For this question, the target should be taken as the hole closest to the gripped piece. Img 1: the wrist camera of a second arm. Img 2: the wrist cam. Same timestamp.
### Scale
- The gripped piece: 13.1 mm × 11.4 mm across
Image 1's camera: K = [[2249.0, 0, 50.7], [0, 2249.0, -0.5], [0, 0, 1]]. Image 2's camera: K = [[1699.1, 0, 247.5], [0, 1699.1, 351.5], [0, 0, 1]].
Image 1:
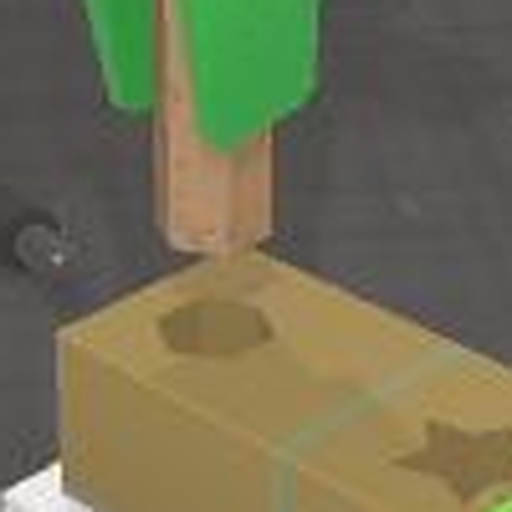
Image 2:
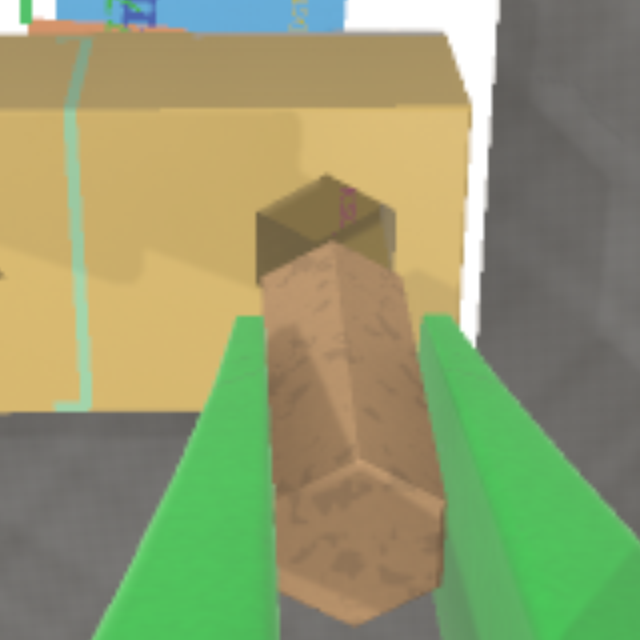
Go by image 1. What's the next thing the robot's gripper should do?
It's lined up and straight, so guide it straight in.

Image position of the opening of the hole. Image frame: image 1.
[214, 328]

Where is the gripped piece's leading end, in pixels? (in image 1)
[213, 231]

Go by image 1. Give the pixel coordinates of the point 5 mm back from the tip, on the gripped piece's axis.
[212, 191]

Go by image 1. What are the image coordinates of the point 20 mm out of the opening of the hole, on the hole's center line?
[211, 168]

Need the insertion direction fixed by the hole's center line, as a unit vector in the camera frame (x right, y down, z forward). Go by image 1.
[0.04, 0.93, 0.38]

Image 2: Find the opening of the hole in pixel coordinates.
[325, 248]

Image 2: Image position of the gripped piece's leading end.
[330, 310]

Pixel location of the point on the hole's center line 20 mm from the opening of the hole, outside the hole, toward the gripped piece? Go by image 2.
[337, 355]

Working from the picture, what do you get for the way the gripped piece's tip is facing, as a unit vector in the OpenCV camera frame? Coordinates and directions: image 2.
[-0.01, -0.47, 0.88]

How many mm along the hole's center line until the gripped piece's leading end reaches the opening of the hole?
12.3 mm

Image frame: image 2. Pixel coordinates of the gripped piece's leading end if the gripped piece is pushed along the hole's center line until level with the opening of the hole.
[323, 248]

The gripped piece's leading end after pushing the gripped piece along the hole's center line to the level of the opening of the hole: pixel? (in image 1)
[214, 328]
